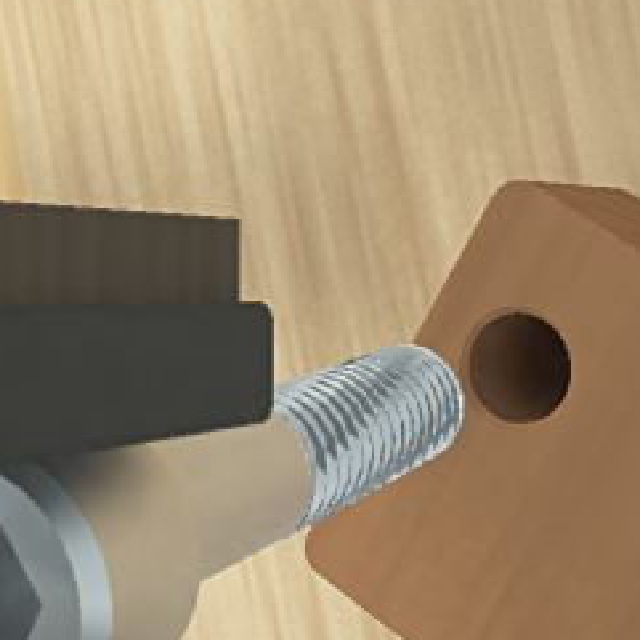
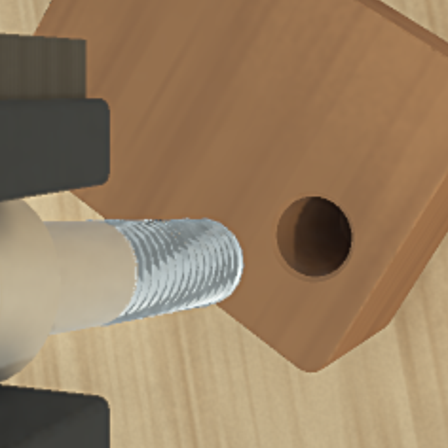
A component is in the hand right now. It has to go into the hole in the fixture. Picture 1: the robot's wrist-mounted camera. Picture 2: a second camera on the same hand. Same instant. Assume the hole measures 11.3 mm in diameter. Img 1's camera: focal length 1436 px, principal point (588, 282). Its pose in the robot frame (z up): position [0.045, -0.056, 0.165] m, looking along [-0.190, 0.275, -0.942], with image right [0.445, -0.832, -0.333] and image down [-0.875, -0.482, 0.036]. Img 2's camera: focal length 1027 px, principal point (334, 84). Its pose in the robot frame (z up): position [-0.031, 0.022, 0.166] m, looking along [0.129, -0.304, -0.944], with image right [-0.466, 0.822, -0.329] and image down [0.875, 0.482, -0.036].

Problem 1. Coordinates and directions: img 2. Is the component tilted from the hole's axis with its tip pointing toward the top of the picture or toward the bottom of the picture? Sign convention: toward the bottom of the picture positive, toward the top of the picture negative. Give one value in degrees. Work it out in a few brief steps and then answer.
Tip at (205, 262)
30 mm back along its center line: (53, 277)
If it were straight, that would be at (50, 306)
The difference has a component of 27.3 px toward the top of the picture
At about 11.58 px/mm, that's 27.3 / 11.58 = 2.4 mm
Its back end leans asin(2.4 / 30) = 5° that way, so its tip points toward the bottom of the picture
Final answer: 5

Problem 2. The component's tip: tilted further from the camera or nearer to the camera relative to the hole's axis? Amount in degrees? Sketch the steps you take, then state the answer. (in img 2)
Tip at (205, 262)
30 mm back along its center line: (53, 277)
If it were straight, that would be at (50, 306)
The difference has a component of 9.0 px nearer to the camera
At about 9.86 px/mm, that's 9.0 / 9.86 = 0.9 mm
Its back end leans asin(0.9 / 30) = 2° that way, so its tip points further from the camera
Final answer: Further, 2°

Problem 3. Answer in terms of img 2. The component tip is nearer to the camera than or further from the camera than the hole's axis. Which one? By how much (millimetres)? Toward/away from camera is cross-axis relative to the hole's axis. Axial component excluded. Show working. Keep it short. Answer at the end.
Img 2: tip at (205, 262), hole at (312, 236)
Img 1: tip at (411, 401), hole at (516, 369)
Let g be the gap along the axis, d the offset away from img 2's camera, and s the offset downward in img 2
s ≈ -0.7 mm
In img 2 it looks 12.5 mm out along the axis: 0.36 g + 0.93 d + 0.01 s = 12.5
In img 1 it looks 8.9 mm out along the axis: 0.39 g - 0.92 d + 0.07 s = 8.9
Solving: g = 28.6 mm, d = 2.4 mm
Final answer: Further, 2.4 mm
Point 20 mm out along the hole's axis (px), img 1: (430, 390)
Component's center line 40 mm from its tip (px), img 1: (87, 544)
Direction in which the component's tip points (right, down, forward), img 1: [0.33, -0.12, 0.93]
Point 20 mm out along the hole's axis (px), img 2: (254, 254)
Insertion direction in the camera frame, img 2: [0.33, 0.04, 0.94]
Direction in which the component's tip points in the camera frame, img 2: [0.32, 0.12, 0.94]
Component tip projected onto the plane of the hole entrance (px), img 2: (296, 236)
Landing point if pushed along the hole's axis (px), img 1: (538, 369)
